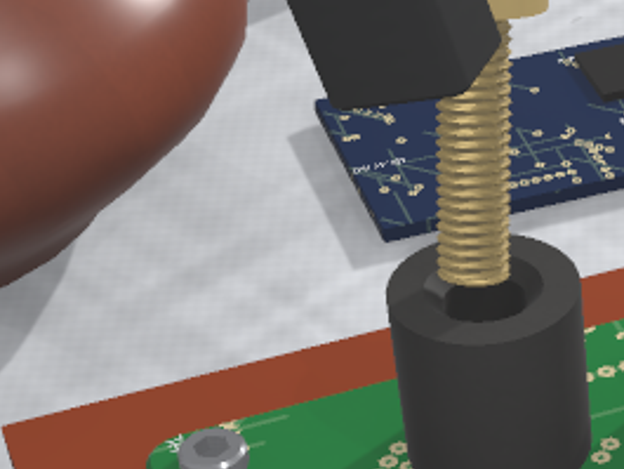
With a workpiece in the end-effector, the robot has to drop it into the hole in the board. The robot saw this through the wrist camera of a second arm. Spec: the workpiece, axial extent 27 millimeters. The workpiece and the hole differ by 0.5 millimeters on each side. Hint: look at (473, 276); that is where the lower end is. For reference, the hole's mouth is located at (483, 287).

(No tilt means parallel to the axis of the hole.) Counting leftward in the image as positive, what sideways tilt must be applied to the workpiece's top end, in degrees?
6°
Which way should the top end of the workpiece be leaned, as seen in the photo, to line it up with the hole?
Left
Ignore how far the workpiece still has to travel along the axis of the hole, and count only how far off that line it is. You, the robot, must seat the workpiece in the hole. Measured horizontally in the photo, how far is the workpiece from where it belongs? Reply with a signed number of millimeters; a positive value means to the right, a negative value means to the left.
-0.7 mm
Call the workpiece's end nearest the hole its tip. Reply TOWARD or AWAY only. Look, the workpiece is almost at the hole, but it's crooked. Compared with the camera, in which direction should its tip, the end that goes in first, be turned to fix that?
AWAY
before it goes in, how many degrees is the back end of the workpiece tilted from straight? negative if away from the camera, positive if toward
-17°
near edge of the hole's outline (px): (486, 311)
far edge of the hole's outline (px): (480, 263)
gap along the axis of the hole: 1.0 mm
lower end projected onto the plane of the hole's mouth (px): (474, 286)
